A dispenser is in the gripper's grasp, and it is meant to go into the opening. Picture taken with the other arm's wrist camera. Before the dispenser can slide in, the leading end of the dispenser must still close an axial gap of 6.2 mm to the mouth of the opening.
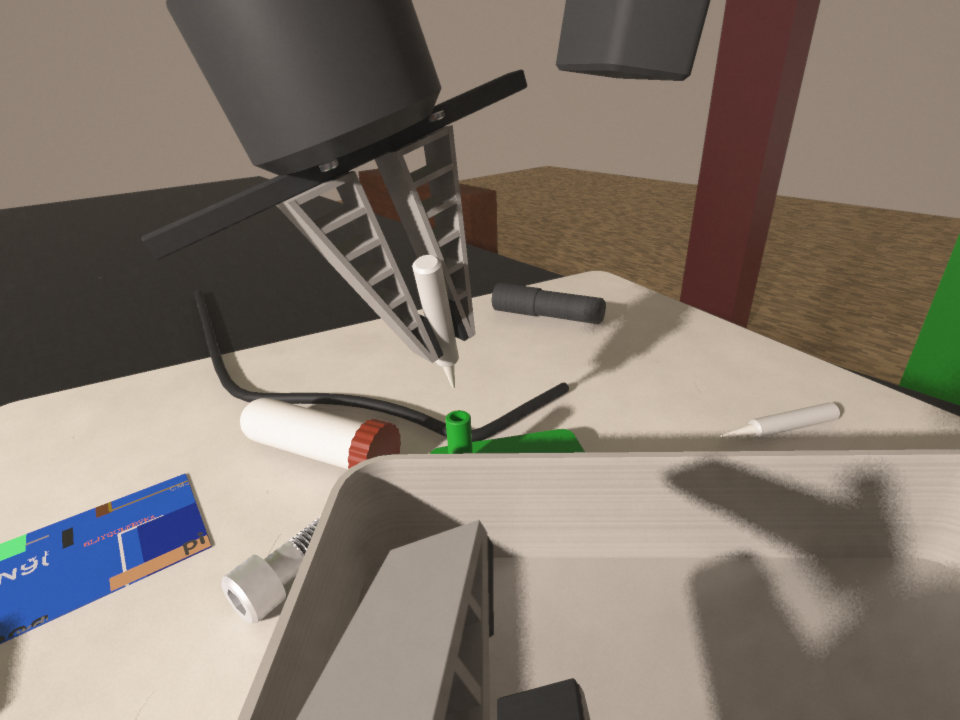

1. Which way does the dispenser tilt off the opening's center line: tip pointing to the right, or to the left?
Right

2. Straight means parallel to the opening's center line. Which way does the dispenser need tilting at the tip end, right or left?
Left

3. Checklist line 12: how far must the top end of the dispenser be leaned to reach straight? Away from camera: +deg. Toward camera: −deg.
21.3°

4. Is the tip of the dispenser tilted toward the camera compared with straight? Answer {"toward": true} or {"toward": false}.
{"toward": false}

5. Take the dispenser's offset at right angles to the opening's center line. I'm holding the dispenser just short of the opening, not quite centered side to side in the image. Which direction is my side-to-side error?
Leftward.

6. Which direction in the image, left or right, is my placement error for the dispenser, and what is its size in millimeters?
Left, 1.0 mm

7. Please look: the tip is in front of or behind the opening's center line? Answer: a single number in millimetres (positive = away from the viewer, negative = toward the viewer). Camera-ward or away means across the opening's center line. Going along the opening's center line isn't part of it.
12.2

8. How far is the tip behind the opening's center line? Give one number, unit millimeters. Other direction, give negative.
12.2

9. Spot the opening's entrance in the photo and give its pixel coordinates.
(458, 416)

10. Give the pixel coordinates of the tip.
(453, 387)

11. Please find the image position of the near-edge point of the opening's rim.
(458, 421)

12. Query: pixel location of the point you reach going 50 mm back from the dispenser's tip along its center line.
(433, 296)

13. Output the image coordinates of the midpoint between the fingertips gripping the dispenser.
(443, 343)

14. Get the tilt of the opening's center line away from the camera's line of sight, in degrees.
55.7°

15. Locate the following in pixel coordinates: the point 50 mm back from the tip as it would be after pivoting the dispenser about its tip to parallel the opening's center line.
(445, 268)

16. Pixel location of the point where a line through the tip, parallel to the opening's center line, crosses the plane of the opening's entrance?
(454, 400)

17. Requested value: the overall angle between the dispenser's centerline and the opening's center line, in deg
21.8°
